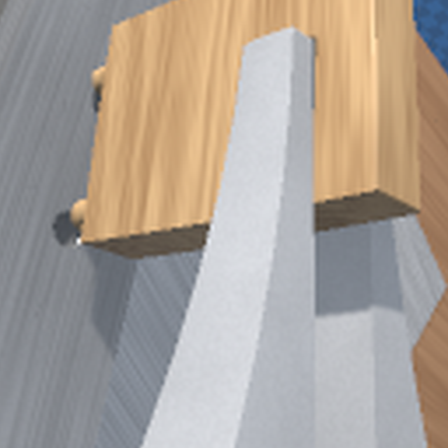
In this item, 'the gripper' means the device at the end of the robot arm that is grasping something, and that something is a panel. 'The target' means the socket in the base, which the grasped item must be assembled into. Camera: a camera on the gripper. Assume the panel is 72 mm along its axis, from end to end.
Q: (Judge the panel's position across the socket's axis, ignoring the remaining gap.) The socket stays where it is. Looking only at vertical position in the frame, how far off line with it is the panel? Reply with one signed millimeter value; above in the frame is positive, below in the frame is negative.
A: +3.0 mm

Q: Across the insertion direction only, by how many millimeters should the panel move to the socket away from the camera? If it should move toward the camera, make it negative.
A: -2.2 mm

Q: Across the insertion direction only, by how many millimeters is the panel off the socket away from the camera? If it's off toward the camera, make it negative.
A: +2.2 mm

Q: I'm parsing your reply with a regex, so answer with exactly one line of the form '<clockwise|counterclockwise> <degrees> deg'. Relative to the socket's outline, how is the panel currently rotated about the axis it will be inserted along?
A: counterclockwise 9 deg

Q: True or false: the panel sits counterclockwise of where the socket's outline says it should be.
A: True.

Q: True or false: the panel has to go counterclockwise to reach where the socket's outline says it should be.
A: False.
